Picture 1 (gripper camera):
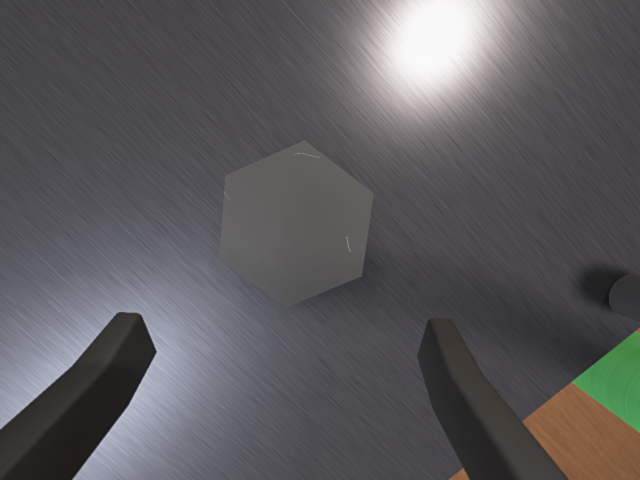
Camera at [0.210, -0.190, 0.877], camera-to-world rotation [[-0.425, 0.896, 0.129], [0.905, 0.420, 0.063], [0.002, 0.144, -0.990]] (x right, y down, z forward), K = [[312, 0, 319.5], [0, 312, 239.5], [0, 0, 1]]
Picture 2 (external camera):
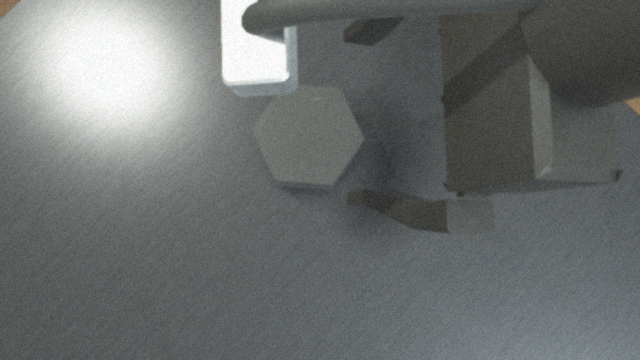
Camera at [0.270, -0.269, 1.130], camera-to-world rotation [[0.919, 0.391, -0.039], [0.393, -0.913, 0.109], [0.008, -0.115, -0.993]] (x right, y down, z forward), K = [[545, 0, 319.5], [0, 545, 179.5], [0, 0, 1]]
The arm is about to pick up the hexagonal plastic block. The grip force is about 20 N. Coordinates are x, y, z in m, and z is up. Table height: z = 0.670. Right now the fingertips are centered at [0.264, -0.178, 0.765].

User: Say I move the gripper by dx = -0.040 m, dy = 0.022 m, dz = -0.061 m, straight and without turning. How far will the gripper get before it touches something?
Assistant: About 0.057 m

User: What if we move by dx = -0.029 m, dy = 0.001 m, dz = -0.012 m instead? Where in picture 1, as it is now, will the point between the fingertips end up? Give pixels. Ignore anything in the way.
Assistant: [320, 262]

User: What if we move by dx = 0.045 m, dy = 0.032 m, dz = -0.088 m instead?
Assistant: [315, 354]

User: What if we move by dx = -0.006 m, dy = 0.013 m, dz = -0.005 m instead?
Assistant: [323, 330]

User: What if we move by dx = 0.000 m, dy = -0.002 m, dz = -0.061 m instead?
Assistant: [294, 287]

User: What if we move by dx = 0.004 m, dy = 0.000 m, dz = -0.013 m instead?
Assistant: [285, 332]

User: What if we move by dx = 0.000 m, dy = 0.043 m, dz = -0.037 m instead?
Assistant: [371, 338]

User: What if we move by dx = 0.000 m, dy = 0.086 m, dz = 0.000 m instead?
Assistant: [484, 424]
